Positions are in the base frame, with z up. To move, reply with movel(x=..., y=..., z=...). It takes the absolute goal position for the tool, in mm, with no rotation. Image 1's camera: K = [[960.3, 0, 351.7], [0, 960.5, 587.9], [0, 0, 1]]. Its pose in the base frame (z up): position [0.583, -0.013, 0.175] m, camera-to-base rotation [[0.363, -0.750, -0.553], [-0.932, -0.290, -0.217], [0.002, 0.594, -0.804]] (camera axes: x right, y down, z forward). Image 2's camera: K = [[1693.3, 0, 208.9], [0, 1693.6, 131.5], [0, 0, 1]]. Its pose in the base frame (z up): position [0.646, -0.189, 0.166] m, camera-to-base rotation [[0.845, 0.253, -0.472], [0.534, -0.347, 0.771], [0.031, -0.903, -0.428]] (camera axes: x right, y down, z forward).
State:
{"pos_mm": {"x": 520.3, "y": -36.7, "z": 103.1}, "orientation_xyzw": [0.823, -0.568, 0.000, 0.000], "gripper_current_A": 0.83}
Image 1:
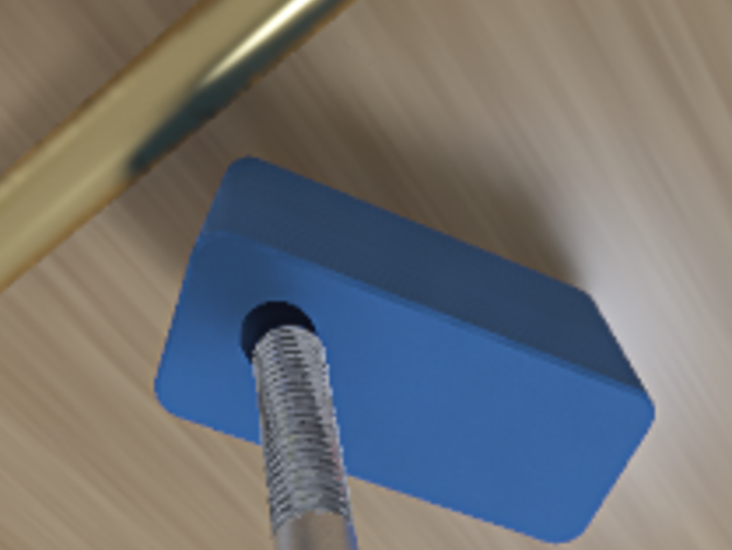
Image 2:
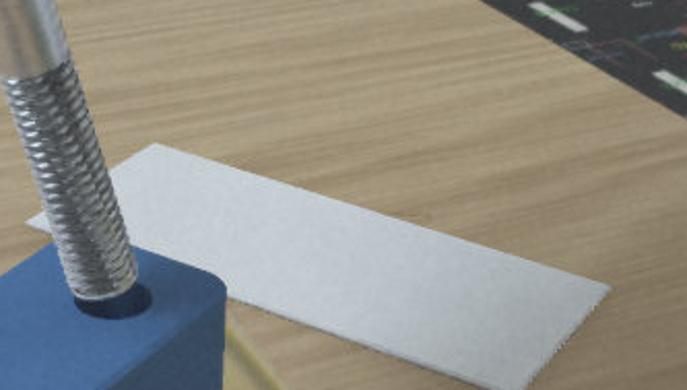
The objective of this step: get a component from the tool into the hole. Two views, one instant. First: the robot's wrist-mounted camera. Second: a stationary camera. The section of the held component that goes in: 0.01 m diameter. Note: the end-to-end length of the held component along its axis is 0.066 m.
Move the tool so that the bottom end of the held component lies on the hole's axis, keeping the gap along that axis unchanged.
movel(x=520.4, y=-34.9, z=103.1)
